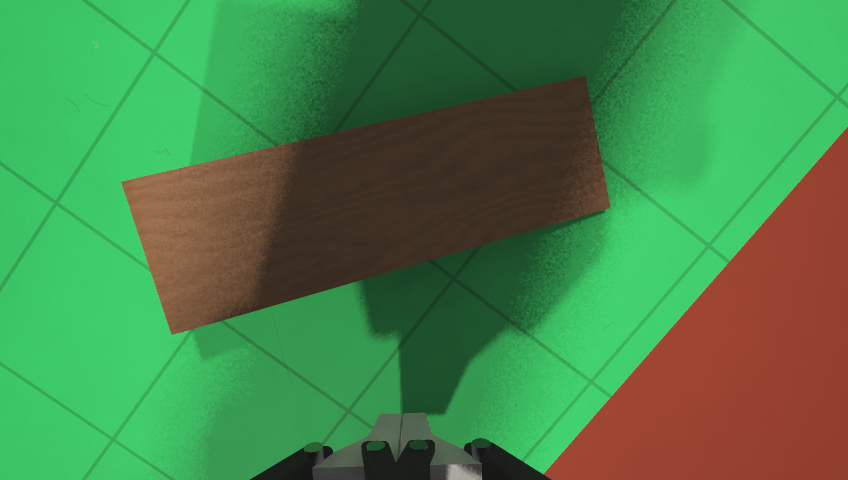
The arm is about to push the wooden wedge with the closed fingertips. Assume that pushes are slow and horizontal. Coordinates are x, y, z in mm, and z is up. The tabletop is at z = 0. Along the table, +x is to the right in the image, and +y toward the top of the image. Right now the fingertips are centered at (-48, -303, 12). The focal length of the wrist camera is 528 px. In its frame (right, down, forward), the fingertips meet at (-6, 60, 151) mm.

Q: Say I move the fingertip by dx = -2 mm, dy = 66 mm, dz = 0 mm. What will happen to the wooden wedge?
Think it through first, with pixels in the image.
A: The push goes from (404, 449) to (396, 219).
In the image, it goes mostly up.
The center of mass is at (336, 208).
The push's line passes right of the center of mass.
Pushing up, right of the center of mass, turns it counterclockwise.
Answer: It slides, and turns counterclockwise by about 10° (seen from above).
